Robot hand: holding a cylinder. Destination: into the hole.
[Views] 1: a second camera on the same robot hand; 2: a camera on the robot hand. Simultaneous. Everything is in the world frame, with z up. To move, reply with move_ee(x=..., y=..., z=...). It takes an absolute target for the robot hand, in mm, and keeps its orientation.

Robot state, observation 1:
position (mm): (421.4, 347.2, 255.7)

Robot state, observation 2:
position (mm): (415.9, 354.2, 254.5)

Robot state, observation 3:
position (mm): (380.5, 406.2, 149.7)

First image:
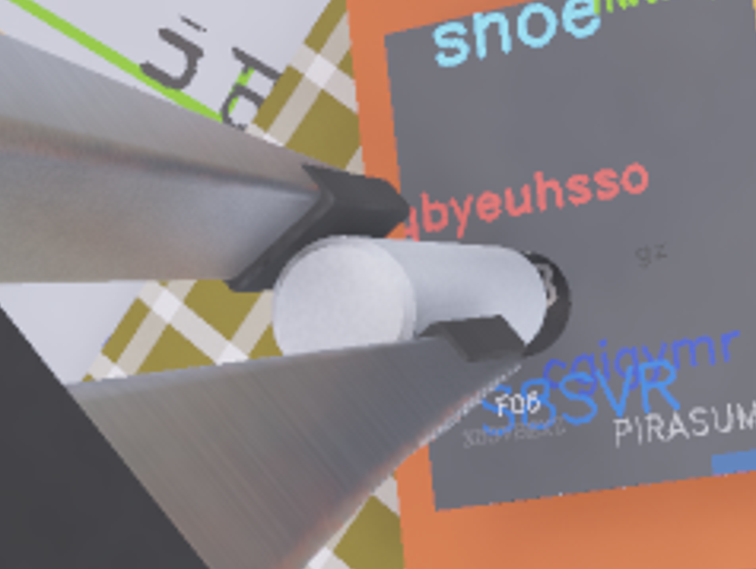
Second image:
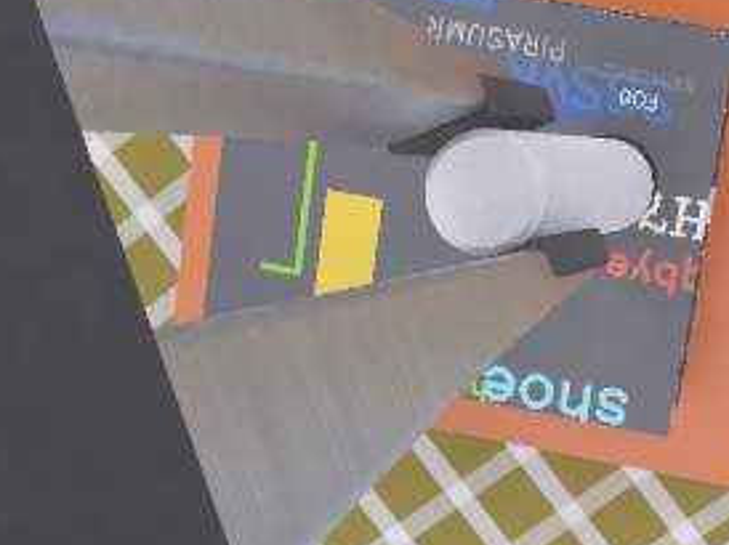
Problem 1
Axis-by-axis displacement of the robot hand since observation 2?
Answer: (-35.4, 52.0, -104.8)
